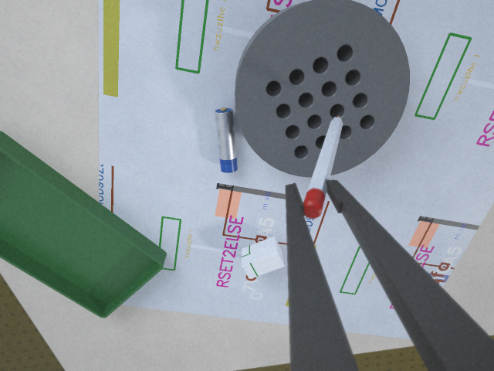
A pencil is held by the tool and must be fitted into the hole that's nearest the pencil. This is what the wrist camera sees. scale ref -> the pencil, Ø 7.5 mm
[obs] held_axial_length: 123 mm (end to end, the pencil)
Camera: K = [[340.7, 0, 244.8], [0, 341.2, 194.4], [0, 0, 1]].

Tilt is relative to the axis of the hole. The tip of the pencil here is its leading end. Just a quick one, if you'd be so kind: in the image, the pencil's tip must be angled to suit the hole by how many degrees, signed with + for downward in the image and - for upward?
+2°
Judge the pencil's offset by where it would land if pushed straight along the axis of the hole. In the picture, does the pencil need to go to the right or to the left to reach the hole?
It needs to go to the right.
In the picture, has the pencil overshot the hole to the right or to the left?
It has overshot to the left.
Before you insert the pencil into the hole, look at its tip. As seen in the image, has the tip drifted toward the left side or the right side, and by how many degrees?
The right side, 19 degrees
